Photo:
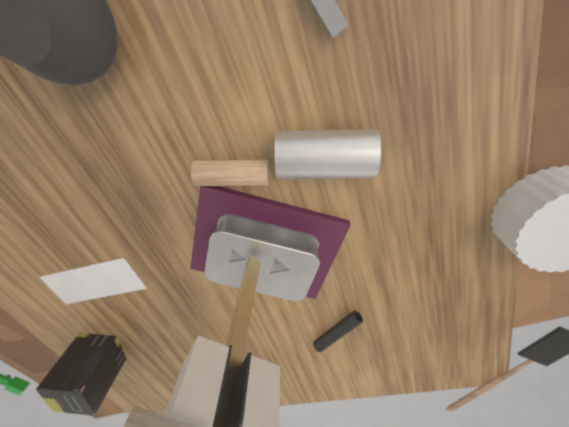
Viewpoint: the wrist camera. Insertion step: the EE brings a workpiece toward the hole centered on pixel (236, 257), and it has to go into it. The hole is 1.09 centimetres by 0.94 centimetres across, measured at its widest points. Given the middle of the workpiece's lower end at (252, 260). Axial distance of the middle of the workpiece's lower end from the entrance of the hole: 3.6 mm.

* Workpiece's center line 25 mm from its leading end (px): (244, 296)
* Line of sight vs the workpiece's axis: 48.4 degrees
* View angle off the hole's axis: 42.4 degrees
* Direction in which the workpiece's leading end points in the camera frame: [0.08, -0.61, 0.79]
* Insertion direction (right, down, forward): [0.07, -0.52, 0.85]
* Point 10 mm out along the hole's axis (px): (232, 268)
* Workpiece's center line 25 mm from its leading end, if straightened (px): (244, 293)
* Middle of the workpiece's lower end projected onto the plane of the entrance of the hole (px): (253, 256)
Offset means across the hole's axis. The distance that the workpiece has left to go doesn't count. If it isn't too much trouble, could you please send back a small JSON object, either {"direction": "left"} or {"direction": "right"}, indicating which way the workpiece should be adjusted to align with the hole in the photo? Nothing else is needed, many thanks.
{"direction": "left"}
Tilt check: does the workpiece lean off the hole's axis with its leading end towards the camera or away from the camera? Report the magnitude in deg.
6.1 degrees towards
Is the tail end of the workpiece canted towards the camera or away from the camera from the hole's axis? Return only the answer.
Away
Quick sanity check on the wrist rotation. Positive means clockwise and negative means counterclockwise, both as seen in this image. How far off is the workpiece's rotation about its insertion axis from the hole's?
12.8°
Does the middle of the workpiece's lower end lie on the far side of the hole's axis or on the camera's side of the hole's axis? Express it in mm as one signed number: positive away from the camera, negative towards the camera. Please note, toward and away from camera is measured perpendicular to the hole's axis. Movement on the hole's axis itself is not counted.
-4
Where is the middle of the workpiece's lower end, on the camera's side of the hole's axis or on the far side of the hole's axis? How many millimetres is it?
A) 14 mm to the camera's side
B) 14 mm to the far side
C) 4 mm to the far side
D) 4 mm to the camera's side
D
